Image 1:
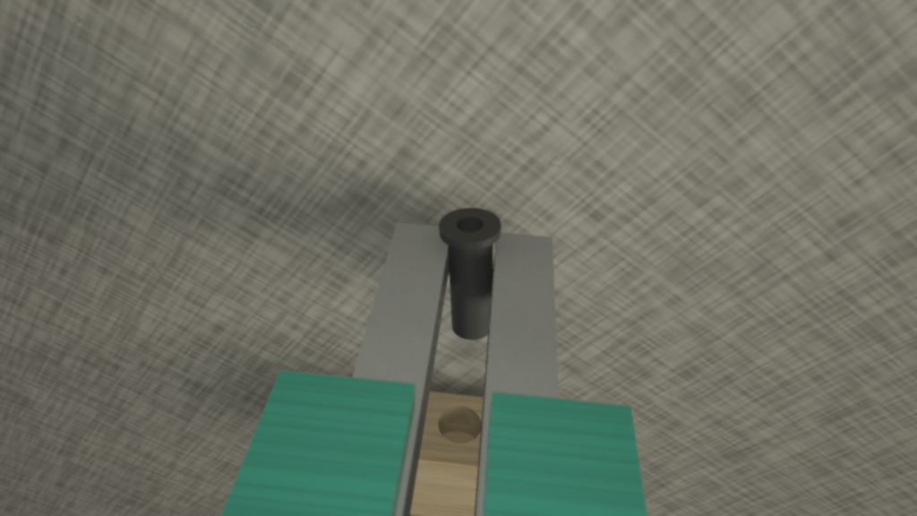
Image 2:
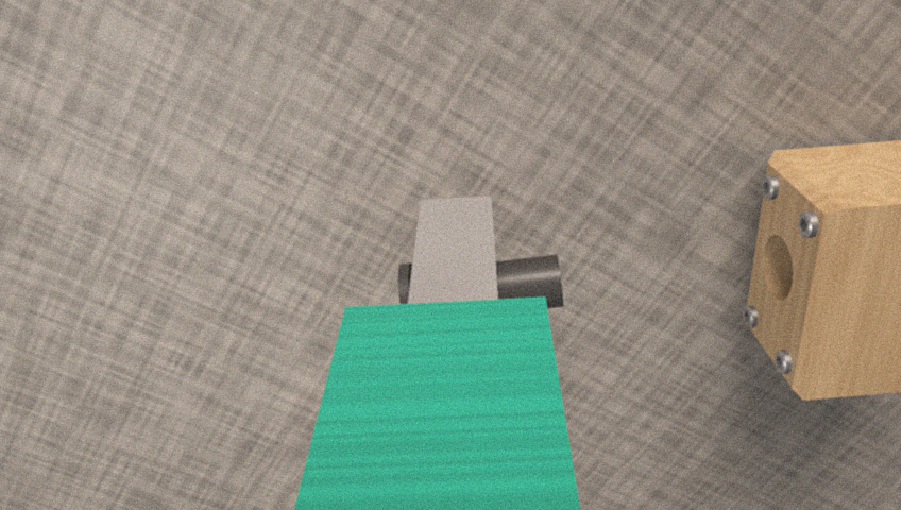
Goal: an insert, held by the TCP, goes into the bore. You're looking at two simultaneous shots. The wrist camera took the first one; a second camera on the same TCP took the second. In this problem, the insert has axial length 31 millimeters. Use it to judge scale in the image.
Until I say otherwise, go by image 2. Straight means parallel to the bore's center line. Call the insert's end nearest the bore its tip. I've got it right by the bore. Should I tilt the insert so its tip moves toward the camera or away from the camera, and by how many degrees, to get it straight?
Tip away from the camera, 7°
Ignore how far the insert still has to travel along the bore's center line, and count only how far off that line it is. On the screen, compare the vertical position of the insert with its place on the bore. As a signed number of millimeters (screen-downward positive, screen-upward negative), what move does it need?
+0.9 mm
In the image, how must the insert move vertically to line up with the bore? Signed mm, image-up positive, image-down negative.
-0.9 mm
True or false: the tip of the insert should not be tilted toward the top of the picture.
True
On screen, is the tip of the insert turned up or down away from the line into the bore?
up
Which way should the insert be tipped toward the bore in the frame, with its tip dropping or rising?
dropping
